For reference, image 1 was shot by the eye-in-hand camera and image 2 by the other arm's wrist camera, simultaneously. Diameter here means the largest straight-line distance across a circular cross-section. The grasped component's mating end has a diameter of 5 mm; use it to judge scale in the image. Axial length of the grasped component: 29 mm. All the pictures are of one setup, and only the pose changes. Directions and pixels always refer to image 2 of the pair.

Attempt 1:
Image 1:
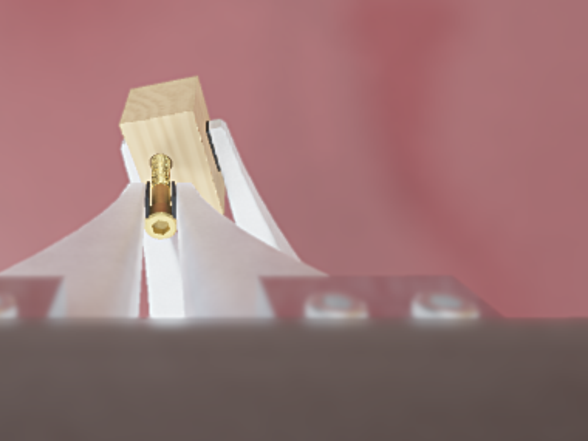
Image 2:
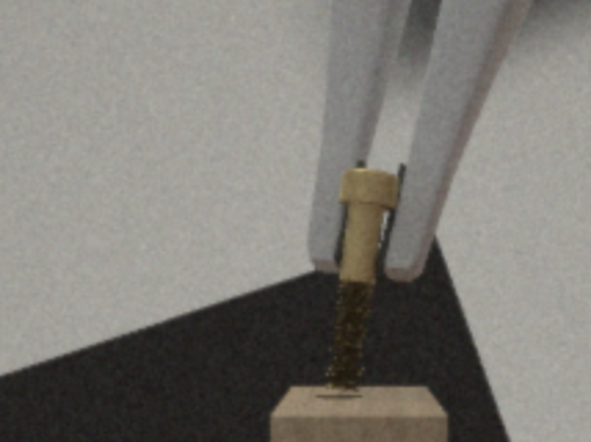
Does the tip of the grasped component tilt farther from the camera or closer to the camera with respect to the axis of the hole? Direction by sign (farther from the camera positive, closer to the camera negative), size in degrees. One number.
-3
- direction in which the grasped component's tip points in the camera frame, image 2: [-0.14, 0.99, 0.03]

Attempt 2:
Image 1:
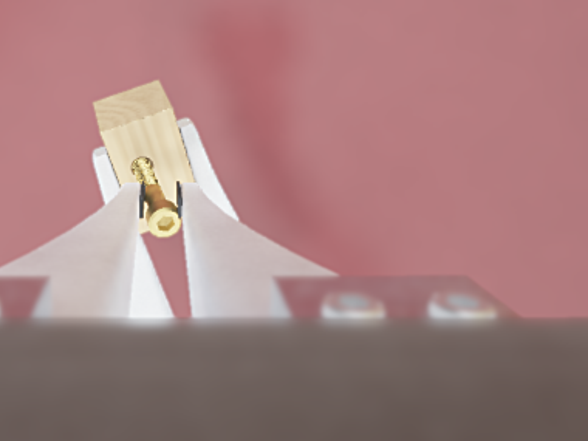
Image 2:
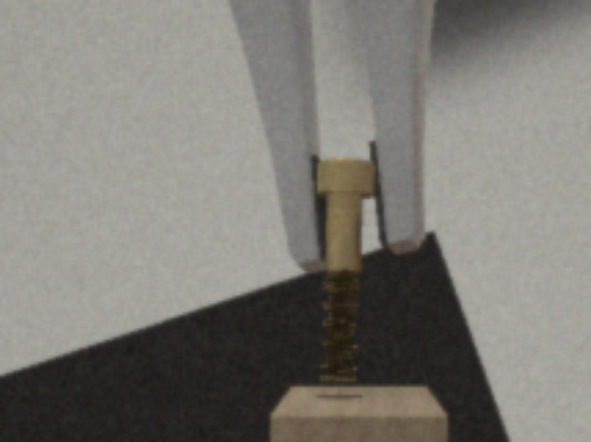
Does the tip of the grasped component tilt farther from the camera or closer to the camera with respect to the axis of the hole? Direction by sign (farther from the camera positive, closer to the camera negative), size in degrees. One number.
-3
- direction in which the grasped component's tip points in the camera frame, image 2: [-0.04, 1.00, 0.03]

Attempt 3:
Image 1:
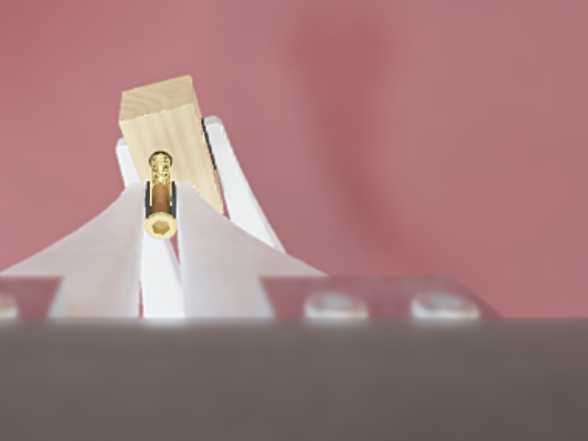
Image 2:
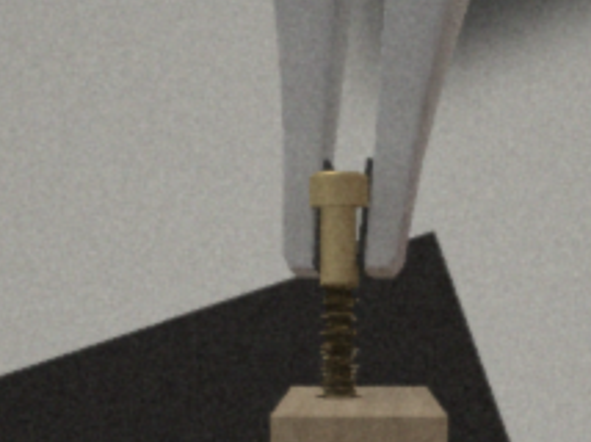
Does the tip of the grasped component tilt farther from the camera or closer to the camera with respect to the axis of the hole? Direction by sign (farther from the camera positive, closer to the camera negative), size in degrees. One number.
0
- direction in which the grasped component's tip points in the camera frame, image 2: [0.00, 1.00, 0.08]

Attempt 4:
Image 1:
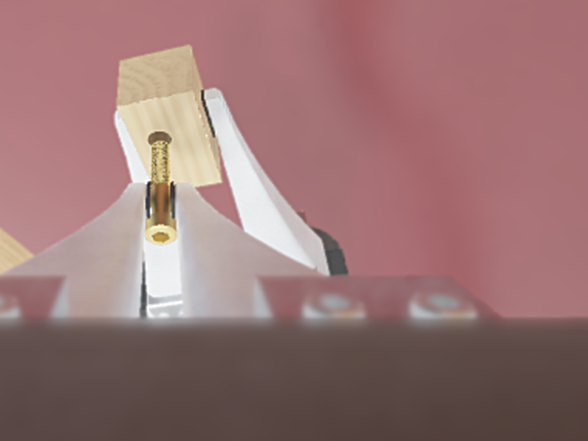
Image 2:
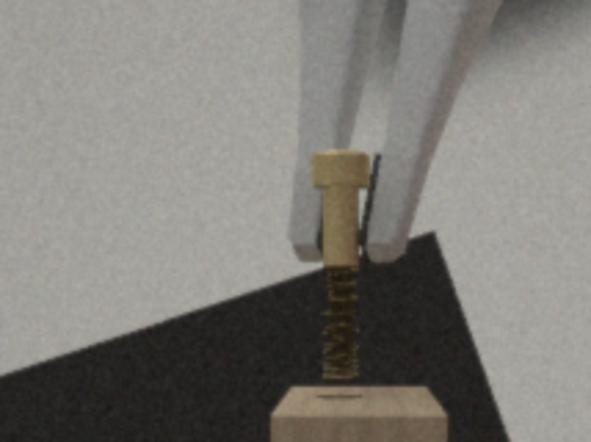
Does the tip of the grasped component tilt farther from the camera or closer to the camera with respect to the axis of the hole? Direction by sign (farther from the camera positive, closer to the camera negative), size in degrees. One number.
0
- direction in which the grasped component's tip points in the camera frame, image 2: [0.00, 1.00, 0.08]
